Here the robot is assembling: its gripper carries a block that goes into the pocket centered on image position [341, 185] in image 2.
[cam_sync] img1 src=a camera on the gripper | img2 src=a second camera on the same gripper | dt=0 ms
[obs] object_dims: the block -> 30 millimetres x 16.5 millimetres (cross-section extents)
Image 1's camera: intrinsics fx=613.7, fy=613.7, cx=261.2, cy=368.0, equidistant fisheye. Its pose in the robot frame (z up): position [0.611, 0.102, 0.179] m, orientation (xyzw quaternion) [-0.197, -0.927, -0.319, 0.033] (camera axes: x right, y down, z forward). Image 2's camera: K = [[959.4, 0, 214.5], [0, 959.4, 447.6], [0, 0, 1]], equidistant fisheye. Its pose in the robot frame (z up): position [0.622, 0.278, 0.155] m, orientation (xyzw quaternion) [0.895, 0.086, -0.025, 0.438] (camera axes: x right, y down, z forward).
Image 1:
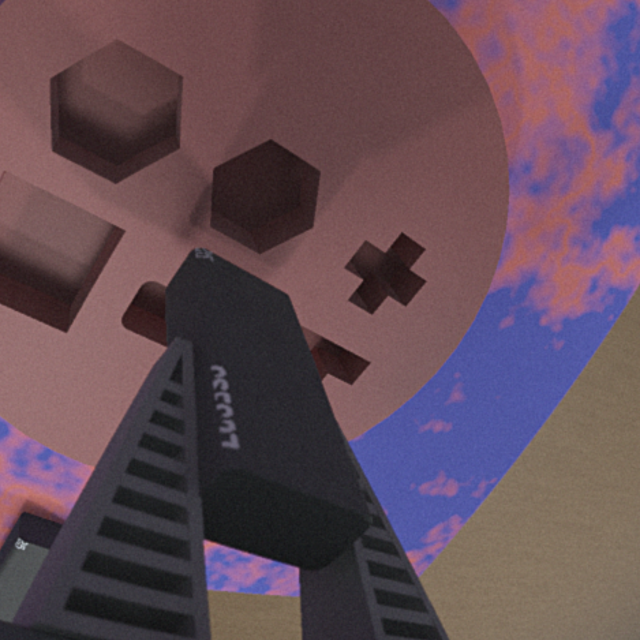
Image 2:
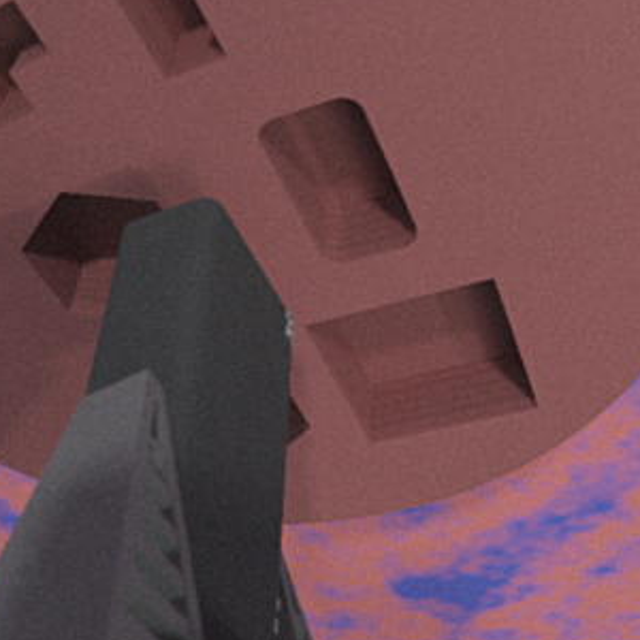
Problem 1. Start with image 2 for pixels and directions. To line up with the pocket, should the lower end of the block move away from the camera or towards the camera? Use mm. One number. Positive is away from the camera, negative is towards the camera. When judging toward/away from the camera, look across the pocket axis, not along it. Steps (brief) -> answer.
Image 2: tip at x=211, y=278, pocket at x=341, y=185
Image 1: tip at x=228, y=296, pocket at x=178, y=323
Let g be the gap along the axis, d the offset away from image 2's camera, and s the offset to the right in image 2
s ≈ -18.4 mm
In image 2 it looks 15.1 mm out along the axis: 0.58 g + 0.81 d + 0.08 s = 15.1
In image 1 it looks -5.1 mm out along the axis: 0.52 g - 0.79 d + 0.33 s = -5.1
Solving: g = 15.8 mm, d = 9.2 mm
Answer: -9.2

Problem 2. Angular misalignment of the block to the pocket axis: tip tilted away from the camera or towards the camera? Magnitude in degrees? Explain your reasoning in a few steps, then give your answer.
Tip at x=211, y=278
30 mm back along its center line: x=191, y=431
If it were straight, that would be at x=183, y=428
The difference has a component of 2.0 px away from the camera
At about 4.73 px/mm, that's 2.0 / 4.73 = 0.4 mm
Its tail end leans asin(0.4 / 30) = 1° that way, so its tip points towards the camera
Answer: 1° towards

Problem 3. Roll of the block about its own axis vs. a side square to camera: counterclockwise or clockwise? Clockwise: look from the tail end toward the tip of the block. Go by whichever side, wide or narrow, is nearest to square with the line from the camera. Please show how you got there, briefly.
Across its tip, its midline runs from x=164, y=293 to x=259, y=263
Square to the camera, that would run from x=158, y=272 to x=264, y=286
So it's rolled about 33° counterclockwise
Answer: counterclockwise

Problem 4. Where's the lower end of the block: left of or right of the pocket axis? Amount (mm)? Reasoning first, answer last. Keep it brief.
Tip at x=211, y=278, pocket at x=341, y=185
Gap along the axis ≈ 15.8 mm
Pushed straight in, it lands at x=222, y=216
Its miss has a component of 113.8 px left
Scale that way ≈ 6.17 px/mm
Offset = 113.8 / 6.17 = 18.4 mm
Answer: 18.4 mm left

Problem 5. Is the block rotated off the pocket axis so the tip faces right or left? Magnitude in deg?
2° left

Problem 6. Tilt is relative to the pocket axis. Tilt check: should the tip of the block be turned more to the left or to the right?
right
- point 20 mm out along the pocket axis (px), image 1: x=184, y=363
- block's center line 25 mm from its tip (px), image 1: x=240, y=351
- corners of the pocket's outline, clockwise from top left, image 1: x=146, y=276, x=239, y=322, x=207, y=365, x=116, y=324
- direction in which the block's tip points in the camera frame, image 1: [-0.15, -0.58, 0.80]
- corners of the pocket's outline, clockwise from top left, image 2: x=250, y=126, x=355, y=91, x=423, y=242, x=327, y=268
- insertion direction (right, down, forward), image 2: [0.12, -0.78, 0.62]
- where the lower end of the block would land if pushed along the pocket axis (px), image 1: x=220, y=268
